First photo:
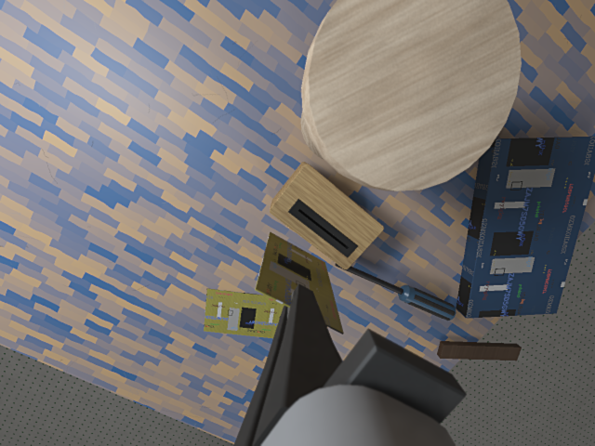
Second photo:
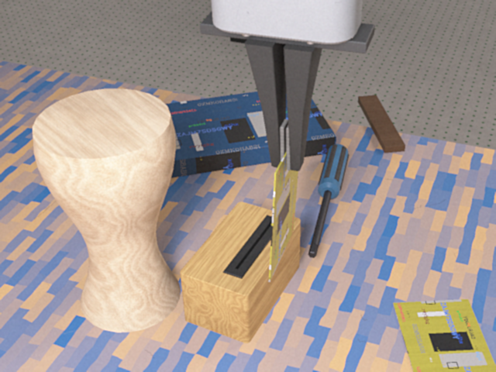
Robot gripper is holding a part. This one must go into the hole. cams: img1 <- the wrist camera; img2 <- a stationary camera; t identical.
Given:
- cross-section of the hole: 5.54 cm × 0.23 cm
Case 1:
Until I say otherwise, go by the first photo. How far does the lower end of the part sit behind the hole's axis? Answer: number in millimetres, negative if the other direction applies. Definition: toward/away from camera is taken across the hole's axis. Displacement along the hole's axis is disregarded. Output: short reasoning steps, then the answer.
The first photo: tip at [297, 247], hole at [324, 229]
The second photo: tip at [281, 255], hole at [255, 244]
Let g be the gap along the axis, d the offset away from the first photo's camera, and s the offset to the right in the first photo
s ≈ -25.3 mm
In the first photo it looks 4.2 mm out along the axis: 0.32 g + 0.93 d + 0.17 s = 4.2
In the second photo it looks -7.5 mm out along the axis: 0.76 g + 0.3 d + 0.58 s = -7.5
Solving: g = 6.7 mm, d = 6.8 mm
Final answer: 6.8
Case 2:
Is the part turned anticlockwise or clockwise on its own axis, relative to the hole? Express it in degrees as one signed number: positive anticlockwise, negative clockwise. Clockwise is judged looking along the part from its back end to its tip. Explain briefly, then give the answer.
Across its tip, its midline runs from [271, 232] to [323, 261]
Matched to the hole, that would run from [273, 229] to [321, 264]
So it's rolled about 8° anticlockwise
Final answer: 8
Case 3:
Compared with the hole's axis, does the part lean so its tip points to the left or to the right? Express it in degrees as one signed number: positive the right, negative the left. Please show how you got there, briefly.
Tip at [297, 247]
50 mm back along its center line: [299, 277]
If it were straight, that would be at [301, 275]
The difference has a component of 2.9 px to the left
At about 1.53 px/mm, that's 2.9 / 1.53 = 1.9 mm
Its back end leans asin(1.9 / 50) = 2° that way, so its tip points to the right
Final answer: 2
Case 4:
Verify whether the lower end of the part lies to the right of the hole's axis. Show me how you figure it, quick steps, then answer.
Tip at [297, 247], hole at [324, 229]
Gap along the axis ≈ 6.7 mm
Pushed straight in, it lands at [297, 244]
Its miss has a component of 29.6 px to the left
Scale that way ≈ 1.17 px/mm
Offset = 29.6 / 1.17 = 25.3 mm
Final answer: No
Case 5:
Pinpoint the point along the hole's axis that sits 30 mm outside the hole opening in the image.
[329, 241]
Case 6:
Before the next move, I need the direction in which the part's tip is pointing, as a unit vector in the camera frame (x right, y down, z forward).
[-0.02, -0.30, 0.95]
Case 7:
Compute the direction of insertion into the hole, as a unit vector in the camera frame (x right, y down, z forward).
[-0.05, -0.27, 0.96]
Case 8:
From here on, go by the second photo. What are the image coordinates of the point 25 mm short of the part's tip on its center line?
[283, 226]
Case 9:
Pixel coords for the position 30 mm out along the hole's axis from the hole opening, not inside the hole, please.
[254, 210]
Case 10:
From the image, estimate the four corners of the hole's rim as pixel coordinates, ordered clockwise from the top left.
[270, 221], [273, 222], [238, 269], [235, 268]
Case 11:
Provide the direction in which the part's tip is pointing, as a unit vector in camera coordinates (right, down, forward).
[-0.02, 0.80, 0.60]
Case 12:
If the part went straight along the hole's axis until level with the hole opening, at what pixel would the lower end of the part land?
[281, 262]
